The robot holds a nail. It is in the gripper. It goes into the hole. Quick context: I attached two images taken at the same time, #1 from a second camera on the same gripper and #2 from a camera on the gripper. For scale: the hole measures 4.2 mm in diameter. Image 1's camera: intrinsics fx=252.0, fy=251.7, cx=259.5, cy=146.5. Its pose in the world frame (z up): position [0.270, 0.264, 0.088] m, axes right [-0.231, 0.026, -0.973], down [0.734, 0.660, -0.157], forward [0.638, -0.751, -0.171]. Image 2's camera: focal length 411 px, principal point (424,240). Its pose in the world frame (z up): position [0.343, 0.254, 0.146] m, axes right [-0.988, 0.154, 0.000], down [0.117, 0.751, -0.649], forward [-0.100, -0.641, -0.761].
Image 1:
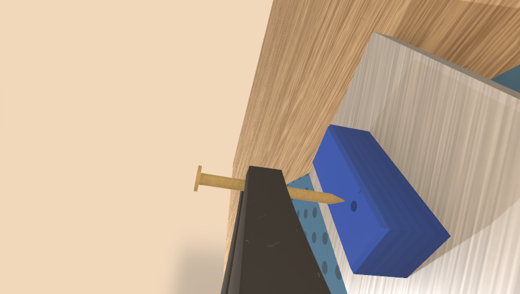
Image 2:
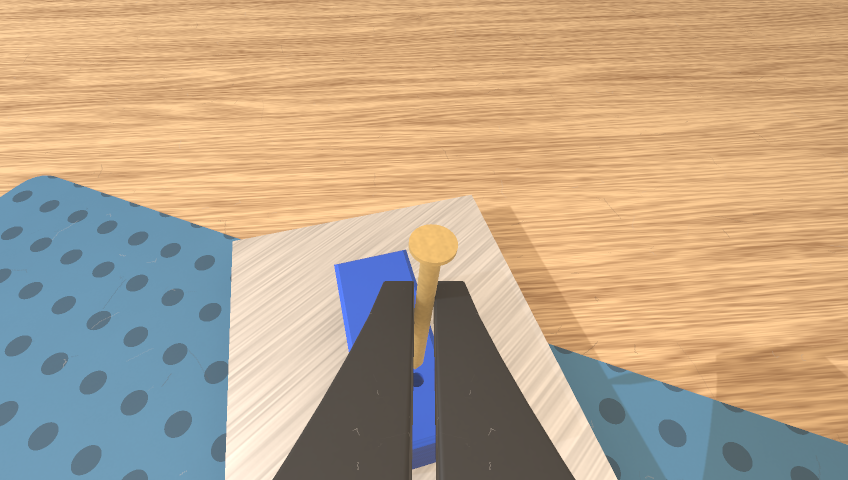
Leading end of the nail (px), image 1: (344,201)
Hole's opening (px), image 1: (353,206)
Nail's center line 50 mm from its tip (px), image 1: (211,180)
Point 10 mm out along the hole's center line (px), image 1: (328,202)
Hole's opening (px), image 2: (416,379)
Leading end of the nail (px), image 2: (414,368)
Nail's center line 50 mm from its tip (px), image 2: (430,260)
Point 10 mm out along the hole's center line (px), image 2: (416,364)
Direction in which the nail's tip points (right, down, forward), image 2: [-0.07, 0.63, 0.77]
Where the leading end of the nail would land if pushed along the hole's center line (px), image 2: (415,373)
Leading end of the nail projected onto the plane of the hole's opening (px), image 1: (352,202)
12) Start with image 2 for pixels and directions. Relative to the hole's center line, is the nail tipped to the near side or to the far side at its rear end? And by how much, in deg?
Near side, 1°
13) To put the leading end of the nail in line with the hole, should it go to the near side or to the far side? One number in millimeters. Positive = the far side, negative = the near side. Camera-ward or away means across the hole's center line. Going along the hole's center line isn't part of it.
-1.9
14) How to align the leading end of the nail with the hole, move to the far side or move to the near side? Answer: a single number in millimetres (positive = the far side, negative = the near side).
-1.9
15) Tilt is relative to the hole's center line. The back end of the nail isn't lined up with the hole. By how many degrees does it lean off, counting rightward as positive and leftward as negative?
+4°
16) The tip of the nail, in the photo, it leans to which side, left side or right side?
left
